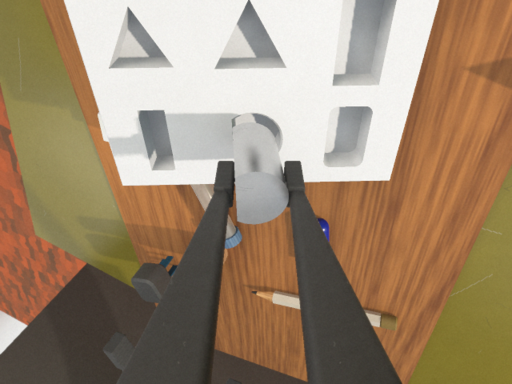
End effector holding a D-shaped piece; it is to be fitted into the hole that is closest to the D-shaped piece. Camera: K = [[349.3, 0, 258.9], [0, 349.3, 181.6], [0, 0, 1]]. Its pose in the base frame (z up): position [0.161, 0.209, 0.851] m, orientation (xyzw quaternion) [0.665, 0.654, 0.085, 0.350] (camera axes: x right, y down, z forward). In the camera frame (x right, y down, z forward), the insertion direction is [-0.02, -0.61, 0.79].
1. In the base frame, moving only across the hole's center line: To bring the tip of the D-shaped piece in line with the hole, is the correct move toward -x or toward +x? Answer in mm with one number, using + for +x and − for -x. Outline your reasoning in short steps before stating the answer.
Move to the right ≈ 1.6 mm, along [0.14, 0.92, -0.36]
Move further from the camera ≈ 2.3 mm, along [0.99, -0.15, 0.01]
x: 1.6 × 0.14 + 2.3 × 0.99 = 2.5 mm
Answer: 2.5
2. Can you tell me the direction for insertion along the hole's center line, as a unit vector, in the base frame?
[-0.05, -0.36, -0.93]
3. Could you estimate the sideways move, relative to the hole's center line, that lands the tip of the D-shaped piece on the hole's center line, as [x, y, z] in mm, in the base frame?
[2.5, 1.1, -0.6]
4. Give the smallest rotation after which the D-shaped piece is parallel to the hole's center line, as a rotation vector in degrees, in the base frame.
[4, 1, 0]
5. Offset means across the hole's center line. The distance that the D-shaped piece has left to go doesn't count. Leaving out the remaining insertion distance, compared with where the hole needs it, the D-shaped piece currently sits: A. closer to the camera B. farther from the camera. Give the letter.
A
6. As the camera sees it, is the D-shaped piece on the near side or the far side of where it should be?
the near side
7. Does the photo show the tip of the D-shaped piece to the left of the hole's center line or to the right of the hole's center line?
Left
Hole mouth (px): (252,140)
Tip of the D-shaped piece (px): (249,147)
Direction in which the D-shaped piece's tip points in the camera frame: [-0.09, -0.59, 0.80]
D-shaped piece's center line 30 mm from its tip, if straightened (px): (248,188)
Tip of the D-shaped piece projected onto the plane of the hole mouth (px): (249,136)
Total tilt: 4 degrees
